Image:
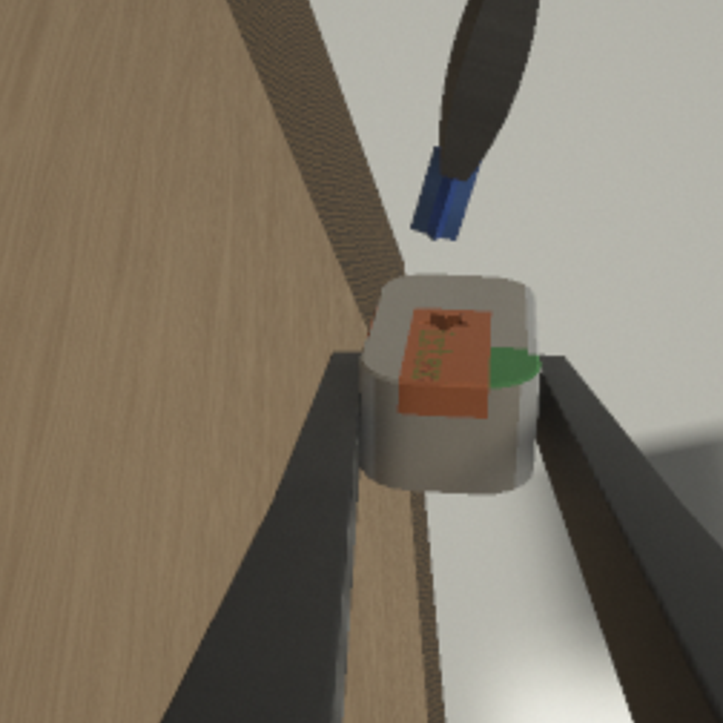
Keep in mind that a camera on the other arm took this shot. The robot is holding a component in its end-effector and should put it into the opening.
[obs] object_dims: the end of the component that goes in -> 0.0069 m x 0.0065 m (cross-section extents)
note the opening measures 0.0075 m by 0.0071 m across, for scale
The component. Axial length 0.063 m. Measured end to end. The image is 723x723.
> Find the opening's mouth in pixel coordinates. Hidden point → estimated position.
[444, 320]

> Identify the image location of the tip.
[432, 232]

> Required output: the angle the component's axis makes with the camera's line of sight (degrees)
71 degrees

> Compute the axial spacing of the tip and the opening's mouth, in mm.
13.5 mm

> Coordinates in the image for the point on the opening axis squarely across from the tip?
[447, 232]

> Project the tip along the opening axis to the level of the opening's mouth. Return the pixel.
[430, 321]

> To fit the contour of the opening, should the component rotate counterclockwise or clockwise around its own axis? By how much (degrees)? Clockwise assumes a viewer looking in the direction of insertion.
Can't tell exactly from this view: somewhere between 26 degrees clockwise and 2 degrees counterclockwise. I'd look again from closer, or from another side.

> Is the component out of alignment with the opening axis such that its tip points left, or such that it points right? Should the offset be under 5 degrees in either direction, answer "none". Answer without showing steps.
Left

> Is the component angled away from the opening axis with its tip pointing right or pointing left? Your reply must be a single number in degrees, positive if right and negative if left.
-15

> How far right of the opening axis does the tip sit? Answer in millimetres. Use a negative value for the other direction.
-2.1

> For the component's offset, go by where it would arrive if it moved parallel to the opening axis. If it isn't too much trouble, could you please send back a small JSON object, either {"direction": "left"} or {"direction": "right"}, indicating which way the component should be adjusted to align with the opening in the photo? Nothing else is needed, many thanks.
{"direction": "right"}

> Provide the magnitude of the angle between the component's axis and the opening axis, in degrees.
15 degrees
